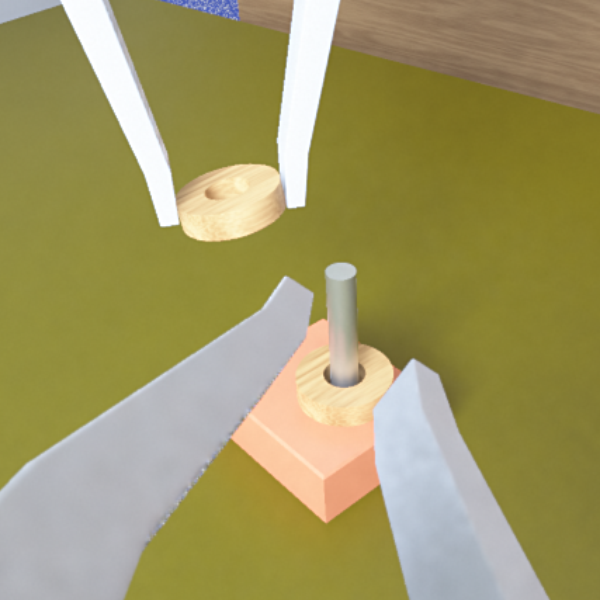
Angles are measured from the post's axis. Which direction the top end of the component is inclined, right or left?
It is inclined to the left.
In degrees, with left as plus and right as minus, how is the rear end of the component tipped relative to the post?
+9°
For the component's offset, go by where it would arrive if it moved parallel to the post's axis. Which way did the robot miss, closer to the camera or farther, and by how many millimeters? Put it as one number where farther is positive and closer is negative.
+18.1 mm
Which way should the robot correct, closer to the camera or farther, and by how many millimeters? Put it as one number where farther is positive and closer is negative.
-18.1 mm
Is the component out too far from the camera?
Yes
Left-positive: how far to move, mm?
-33.4 mm
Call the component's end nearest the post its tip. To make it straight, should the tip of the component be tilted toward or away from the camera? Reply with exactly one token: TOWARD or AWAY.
AWAY
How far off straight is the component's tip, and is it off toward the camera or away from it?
4°, toward the camera
